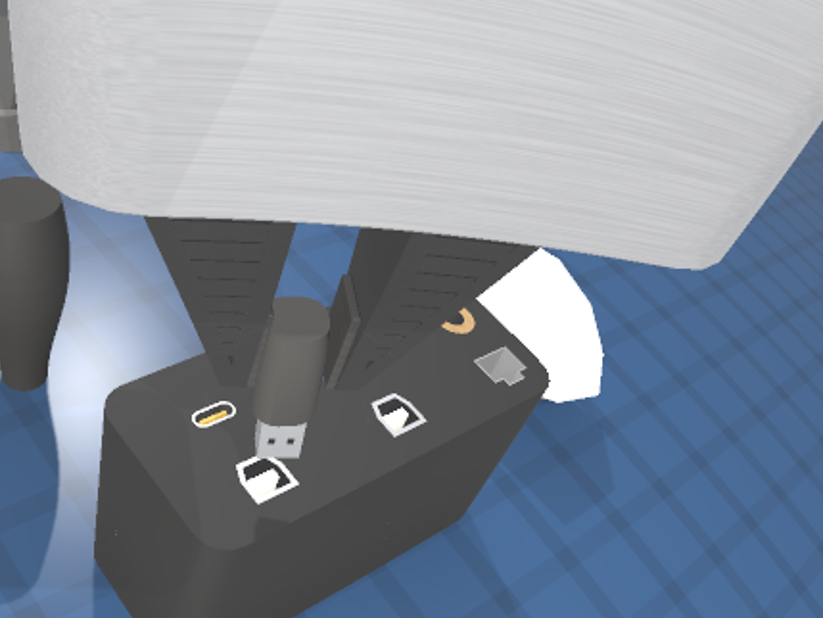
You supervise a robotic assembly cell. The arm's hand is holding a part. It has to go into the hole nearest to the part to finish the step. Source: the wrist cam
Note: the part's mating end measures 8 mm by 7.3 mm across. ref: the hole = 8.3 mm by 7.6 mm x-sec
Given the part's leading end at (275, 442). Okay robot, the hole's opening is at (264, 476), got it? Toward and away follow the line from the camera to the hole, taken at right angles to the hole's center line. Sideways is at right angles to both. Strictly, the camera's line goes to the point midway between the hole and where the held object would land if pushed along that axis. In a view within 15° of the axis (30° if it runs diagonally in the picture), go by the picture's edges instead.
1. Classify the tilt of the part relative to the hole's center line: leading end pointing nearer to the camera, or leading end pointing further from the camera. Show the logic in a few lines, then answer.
If it were straight, the part would be seen about 41° from end-on
It's seen about 35° from end-on
Its rear end leans 41 - 35 = 6° nearer to the camera, so its leading end points further from the camera
Answer: further
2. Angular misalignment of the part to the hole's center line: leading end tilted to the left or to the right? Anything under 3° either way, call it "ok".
right
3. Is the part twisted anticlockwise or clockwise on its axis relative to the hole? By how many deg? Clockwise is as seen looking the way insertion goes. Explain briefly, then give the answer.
Across its leading end, its midline runs from (254, 443) to (296, 442)
Matched to the hole, that would run from (258, 451) to (292, 433)
So it's rolled about 30° clockwise
Answer: 30° clockwise
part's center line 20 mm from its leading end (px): (286, 376)
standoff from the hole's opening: 10.8 mm
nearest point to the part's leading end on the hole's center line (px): (275, 442)
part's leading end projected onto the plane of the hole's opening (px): (264, 476)
